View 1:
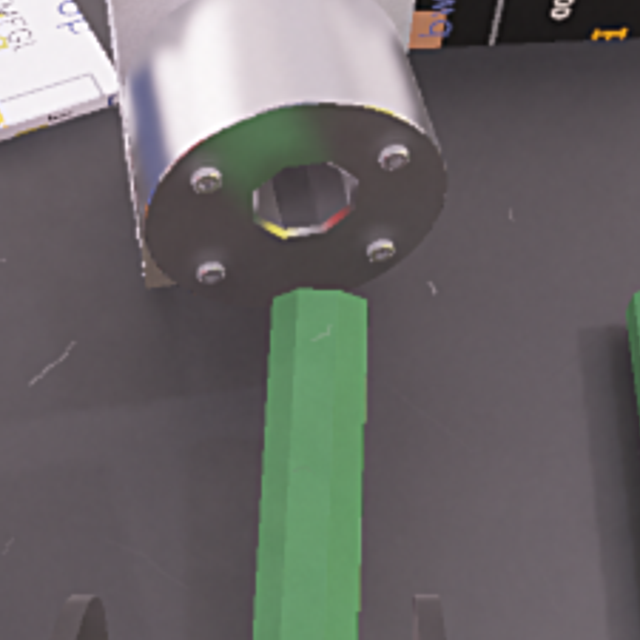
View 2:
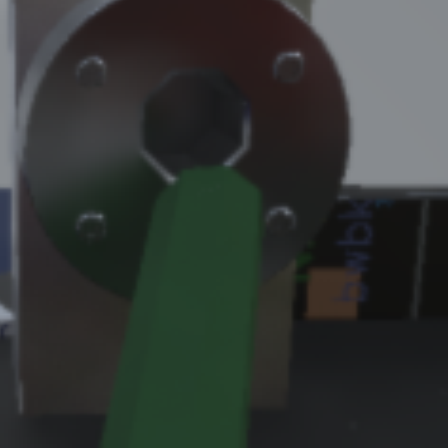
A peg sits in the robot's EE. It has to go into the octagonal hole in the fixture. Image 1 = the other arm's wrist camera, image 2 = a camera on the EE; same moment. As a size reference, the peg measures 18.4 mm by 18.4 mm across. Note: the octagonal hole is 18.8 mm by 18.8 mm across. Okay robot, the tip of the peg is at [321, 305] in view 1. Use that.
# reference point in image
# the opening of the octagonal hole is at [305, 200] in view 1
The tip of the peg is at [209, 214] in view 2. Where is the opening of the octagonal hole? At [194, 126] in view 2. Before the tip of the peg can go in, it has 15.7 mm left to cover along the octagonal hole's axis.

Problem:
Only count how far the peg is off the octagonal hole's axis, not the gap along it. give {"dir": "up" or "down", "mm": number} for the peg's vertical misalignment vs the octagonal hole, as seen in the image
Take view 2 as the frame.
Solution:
{"dir": "down", "mm": 14}
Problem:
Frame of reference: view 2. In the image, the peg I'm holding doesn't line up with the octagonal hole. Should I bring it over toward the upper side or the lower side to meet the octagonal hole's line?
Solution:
upper
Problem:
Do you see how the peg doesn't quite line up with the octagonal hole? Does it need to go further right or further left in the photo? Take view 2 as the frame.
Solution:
It needs to go further left.
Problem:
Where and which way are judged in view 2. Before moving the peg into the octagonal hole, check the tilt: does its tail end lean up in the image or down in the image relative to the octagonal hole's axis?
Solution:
Down
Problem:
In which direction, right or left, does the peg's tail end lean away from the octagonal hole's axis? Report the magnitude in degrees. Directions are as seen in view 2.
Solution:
Left, 12 degrees
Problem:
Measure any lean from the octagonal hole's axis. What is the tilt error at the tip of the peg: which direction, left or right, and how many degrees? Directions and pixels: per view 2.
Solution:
Right, 12°
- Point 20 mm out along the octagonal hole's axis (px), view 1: [325, 281]
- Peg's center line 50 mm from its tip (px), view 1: [309, 561]
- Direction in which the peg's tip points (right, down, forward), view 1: [0.04, -0.94, 0.33]
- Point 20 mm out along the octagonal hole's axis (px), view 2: [213, 139]
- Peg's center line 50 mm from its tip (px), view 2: [186, 366]
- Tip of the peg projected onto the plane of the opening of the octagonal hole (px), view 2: [195, 200]
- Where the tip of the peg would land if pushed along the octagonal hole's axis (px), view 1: [305, 244]
